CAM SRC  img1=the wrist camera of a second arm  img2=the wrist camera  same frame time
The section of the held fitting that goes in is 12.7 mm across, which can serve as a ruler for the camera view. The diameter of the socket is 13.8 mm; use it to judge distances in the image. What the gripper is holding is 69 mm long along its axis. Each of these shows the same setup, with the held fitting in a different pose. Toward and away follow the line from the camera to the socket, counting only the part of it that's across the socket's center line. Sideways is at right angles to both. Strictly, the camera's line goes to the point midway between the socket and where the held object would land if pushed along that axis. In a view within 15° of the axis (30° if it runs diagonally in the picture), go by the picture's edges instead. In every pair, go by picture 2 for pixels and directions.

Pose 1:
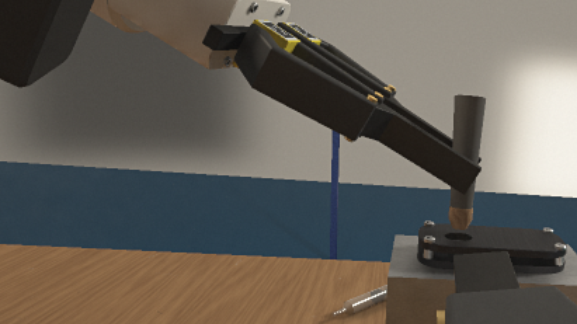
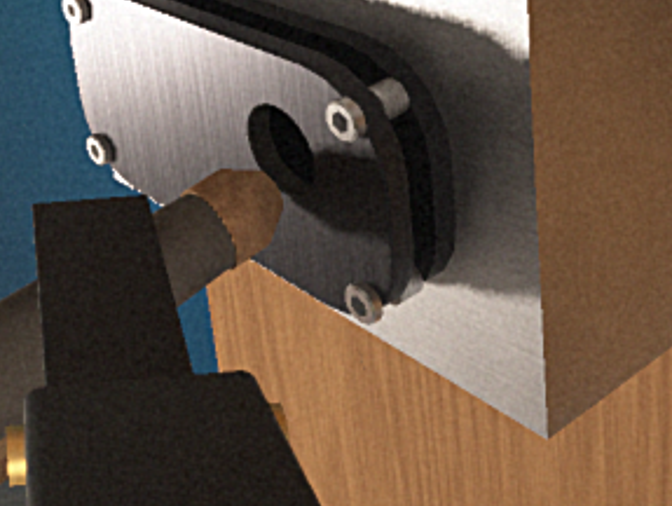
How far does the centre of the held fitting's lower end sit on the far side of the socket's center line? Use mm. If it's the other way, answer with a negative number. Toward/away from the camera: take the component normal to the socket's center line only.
+4.0

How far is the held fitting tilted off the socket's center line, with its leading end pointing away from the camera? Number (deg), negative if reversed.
-5

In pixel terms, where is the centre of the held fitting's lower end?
(267, 191)

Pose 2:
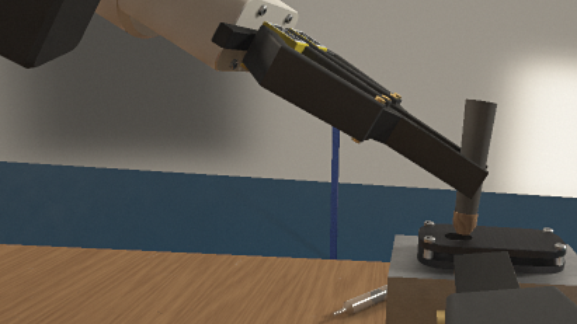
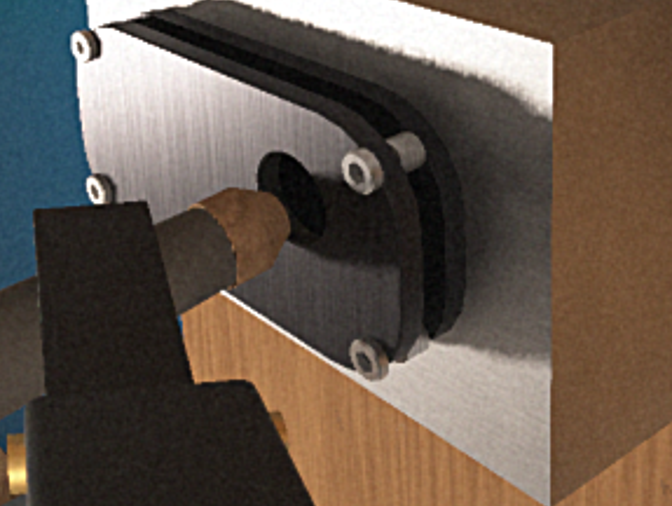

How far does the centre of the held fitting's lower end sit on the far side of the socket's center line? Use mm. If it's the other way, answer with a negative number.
+3.9

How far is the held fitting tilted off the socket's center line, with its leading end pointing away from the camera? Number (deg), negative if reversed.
-6

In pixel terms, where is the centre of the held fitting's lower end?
(274, 214)

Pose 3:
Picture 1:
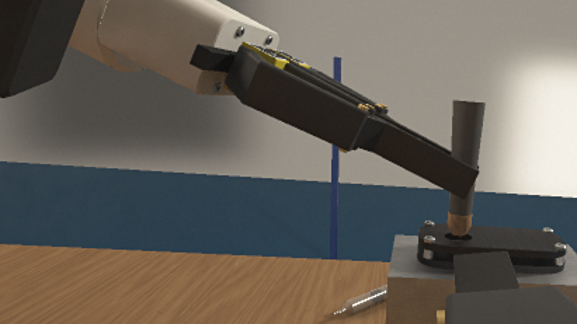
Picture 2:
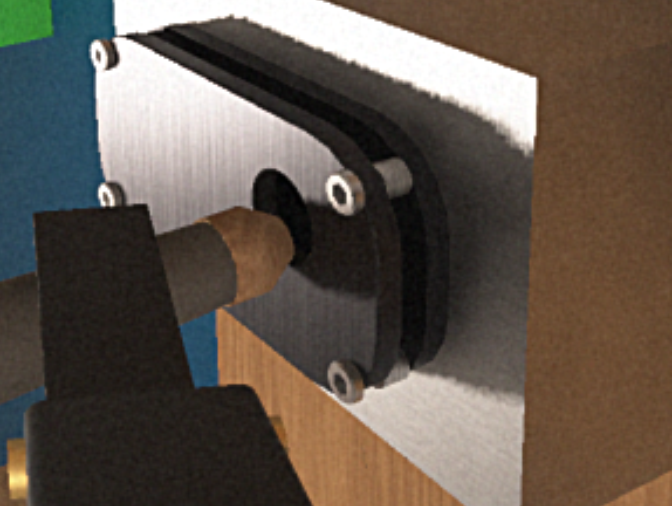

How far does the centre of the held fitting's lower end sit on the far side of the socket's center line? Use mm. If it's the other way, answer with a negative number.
+2.1

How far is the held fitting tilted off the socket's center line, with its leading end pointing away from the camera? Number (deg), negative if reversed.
-1

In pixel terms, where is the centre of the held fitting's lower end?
(278, 238)

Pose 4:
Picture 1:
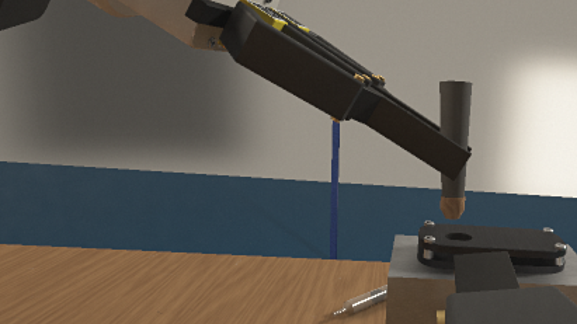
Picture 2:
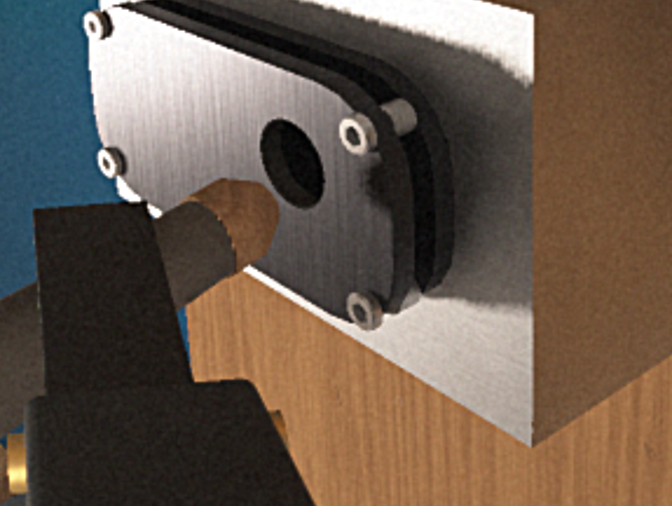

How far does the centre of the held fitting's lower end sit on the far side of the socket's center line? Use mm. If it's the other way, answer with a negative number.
-2.1

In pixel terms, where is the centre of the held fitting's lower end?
(263, 203)
